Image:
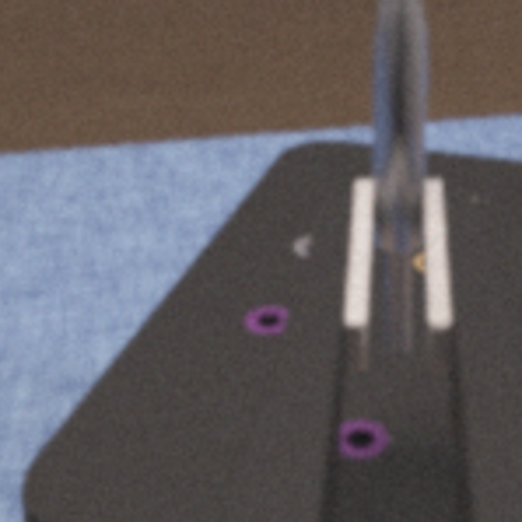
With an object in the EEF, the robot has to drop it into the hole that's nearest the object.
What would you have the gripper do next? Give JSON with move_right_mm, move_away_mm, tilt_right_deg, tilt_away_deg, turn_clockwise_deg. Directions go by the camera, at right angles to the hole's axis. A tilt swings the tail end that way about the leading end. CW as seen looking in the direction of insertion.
{"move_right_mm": -5.5, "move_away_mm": 2.5, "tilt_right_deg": 0, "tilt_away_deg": -2, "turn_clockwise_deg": 0}
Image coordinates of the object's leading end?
(397, 351)
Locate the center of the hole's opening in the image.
(360, 438)
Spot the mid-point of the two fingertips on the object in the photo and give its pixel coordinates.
(398, 199)
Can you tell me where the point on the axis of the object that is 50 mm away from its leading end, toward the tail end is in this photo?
(400, 25)
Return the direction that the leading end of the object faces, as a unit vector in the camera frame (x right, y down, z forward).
[-0.01, 0.97, 0.25]
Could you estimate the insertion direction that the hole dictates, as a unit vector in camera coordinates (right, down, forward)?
[0.00, 0.96, 0.28]
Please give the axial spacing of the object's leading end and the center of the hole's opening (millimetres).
16.9 mm
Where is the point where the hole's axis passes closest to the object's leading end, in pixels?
(360, 342)
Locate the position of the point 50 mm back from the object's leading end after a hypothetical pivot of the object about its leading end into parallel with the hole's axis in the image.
(399, 29)
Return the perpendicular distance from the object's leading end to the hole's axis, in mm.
6.0 mm
